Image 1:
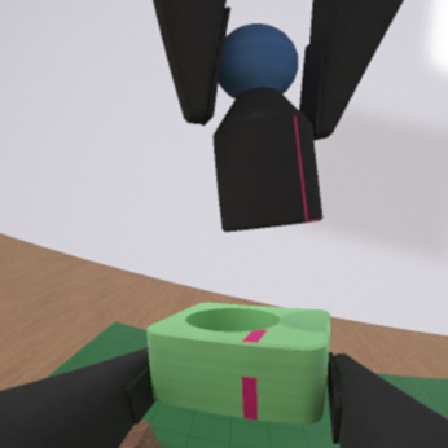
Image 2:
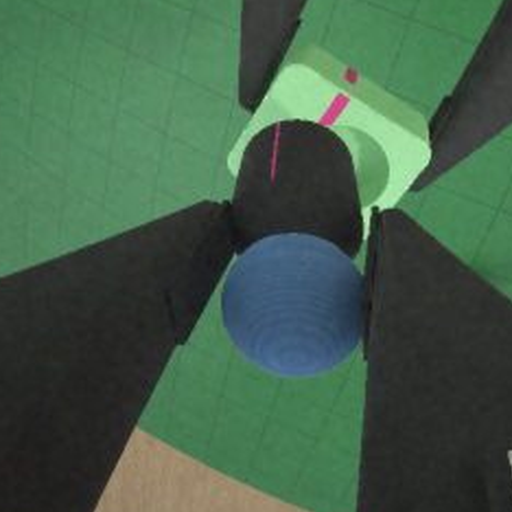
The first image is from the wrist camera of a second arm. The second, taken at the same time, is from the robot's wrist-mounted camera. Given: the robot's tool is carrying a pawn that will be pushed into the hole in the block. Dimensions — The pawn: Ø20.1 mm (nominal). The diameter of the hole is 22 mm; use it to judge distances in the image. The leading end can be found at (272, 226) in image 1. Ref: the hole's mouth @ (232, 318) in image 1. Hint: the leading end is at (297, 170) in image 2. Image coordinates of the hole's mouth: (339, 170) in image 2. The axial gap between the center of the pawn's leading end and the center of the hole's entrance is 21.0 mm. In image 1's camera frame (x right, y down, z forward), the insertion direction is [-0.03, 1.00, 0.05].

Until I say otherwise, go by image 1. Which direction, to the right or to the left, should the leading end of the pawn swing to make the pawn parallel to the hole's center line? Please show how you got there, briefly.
Leading end at (272, 226)
30 mm back along its center line: (257, 84)
If it were straight, that would be at (278, 86)
The difference has a component of 20.9 px to the left
At about 4.76 px/mm, that's 20.9 / 4.76 = 4.4 mm
Its back end leans asin(4.4 / 30) = 8° that way, so its leading end points to the right
Final answer: left

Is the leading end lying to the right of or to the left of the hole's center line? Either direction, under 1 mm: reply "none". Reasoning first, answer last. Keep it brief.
Leading end at (272, 226), hole at (232, 318)
Gap along the axis ≈ 21.0 mm
Pushed straight in, it lands at (270, 329)
Its miss has a component of 37.9 px to the right
Scale that way ≈ 4.59 px/mm
Offset = 37.9 / 4.59 = 8.3 mm
Final answer: right

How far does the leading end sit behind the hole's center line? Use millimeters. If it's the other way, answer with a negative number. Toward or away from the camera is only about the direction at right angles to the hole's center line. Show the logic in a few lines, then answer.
Image 1: leading end at (272, 226), hole at (232, 318)
Image 2: leading end at (297, 170), hole at (339, 170)
Let g be the gap along the axis, d the offset away from image 1's camera, and s the offset to the right in image 1
s ≈ 8.3 mm
In image 1 it looks 18.0 mm out along the axis: 0.97 g + 0.25 d - 0.01 s = 18.0
In image 2 it looks 1.5 mm out along the axis: 0.49 g + 0.87 d - 0.09 s = 1.5
Solving: g = 21.0 mm, d = -9.3 mm
Final answer: -9.3

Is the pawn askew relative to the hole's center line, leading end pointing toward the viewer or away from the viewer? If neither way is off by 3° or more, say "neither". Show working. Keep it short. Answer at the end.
Leading end at (272, 226)
30 mm back along its center line: (257, 84)
If it were straight, that would be at (278, 86)
The difference has a component of 2.7 px toward the viewer
At about 2.06 px/mm, that's 2.7 / 2.06 = 1.3 mm
Its back end leans asin(1.3 / 30) = 2° that way, so its leading end points away from the viewer
Final answer: neither

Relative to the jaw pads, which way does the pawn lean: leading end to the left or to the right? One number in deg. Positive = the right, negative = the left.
+9

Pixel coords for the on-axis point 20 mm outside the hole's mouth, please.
(233, 231)

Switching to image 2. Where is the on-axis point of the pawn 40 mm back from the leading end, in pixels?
(295, 333)

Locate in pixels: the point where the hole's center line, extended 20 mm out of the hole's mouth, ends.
(328, 221)

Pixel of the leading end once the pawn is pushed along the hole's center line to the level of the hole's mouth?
(314, 123)
